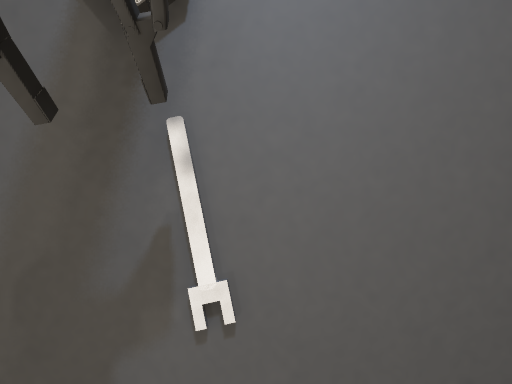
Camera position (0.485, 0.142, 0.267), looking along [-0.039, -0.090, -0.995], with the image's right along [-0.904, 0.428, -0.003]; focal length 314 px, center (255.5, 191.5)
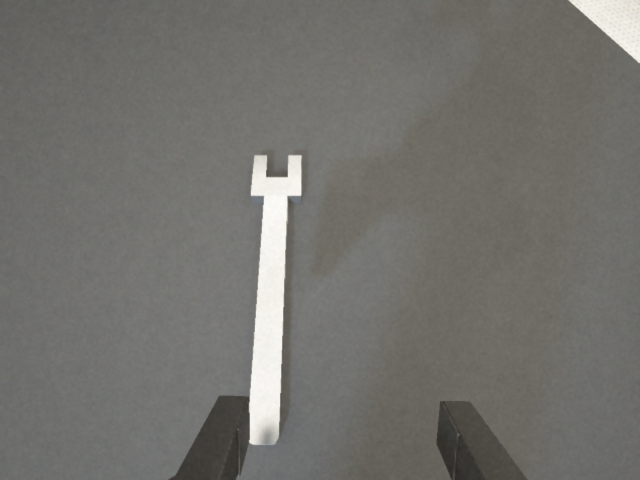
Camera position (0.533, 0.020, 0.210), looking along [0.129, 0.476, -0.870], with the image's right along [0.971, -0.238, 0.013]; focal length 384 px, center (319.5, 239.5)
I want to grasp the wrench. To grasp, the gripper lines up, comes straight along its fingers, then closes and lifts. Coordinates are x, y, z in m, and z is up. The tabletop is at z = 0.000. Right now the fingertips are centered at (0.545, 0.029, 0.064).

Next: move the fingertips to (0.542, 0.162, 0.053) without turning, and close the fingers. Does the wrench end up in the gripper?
No

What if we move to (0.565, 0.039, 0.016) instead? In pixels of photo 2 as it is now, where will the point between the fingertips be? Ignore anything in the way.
(370, 393)

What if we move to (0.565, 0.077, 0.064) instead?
(359, 282)

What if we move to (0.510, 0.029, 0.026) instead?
(258, 449)

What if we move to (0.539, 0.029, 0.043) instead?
(325, 428)

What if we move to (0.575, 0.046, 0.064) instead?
(407, 350)

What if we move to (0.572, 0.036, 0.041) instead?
(396, 388)

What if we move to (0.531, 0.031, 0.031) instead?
(304, 430)

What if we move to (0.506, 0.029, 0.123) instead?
(175, 443)
